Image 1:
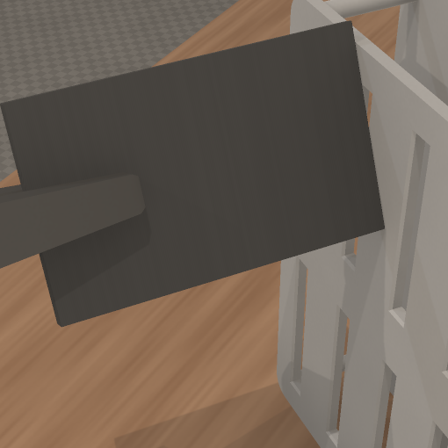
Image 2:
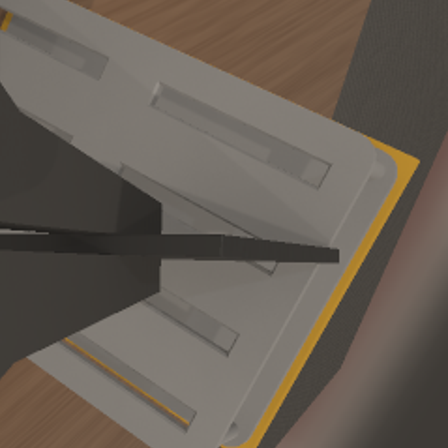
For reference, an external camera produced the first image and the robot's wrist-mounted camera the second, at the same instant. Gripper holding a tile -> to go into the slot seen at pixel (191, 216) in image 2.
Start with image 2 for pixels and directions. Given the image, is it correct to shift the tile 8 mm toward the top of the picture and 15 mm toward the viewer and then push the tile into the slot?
No. That move goes the wrong way. Twist the tile 27.3 degrees clockwise, as seen from its back end. Move the tile 8 mm toward the top of the picture and 15 mm away from the viewer. Then guide it straight in.
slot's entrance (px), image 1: [355, 181]
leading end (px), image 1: [365, 127]
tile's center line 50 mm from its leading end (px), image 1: [166, 181]
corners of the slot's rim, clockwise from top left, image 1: [357, 83], [370, 94], [353, 268], [342, 256]
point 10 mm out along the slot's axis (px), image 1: [319, 191]
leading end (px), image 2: [241, 254]
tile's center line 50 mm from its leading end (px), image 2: [159, 248]
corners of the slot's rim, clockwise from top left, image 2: [120, 164], [281, 252], [270, 272], [111, 183]
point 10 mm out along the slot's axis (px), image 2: [176, 213]
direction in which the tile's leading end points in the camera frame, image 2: [0.49, 0.00, 0.87]
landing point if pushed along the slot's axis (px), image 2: [241, 254]
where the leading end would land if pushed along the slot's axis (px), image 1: [366, 127]
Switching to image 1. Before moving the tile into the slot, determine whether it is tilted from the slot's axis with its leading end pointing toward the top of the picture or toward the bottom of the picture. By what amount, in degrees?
0.0 degrees
